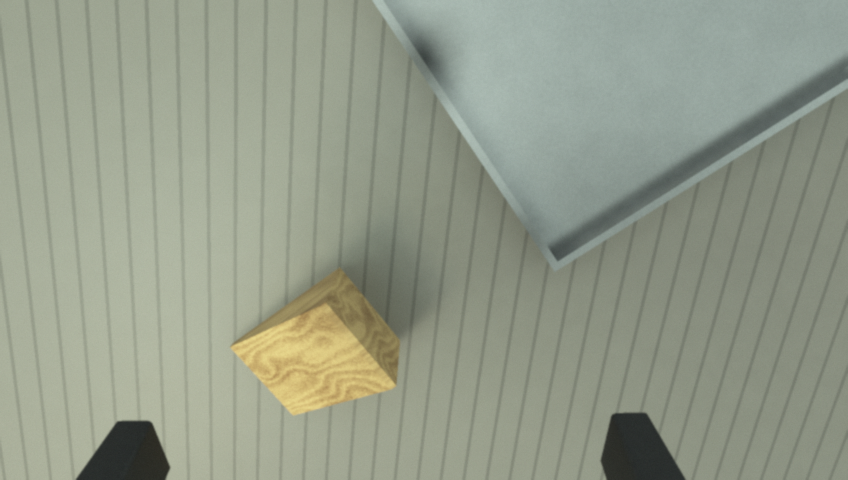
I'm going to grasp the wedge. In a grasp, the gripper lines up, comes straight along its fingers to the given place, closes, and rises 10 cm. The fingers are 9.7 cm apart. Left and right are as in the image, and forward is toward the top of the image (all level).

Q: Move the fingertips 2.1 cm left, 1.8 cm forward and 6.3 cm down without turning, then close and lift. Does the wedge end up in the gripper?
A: No
